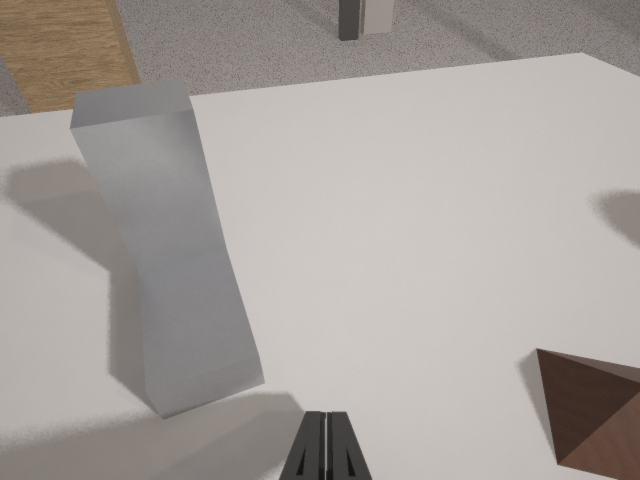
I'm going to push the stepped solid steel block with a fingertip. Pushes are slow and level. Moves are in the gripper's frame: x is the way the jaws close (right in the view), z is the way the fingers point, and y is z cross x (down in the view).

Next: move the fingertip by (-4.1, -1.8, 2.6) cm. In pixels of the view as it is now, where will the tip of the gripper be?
(206, 330)

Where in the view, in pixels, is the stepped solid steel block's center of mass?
(176, 236)

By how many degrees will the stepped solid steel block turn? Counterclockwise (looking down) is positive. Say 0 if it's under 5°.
-10
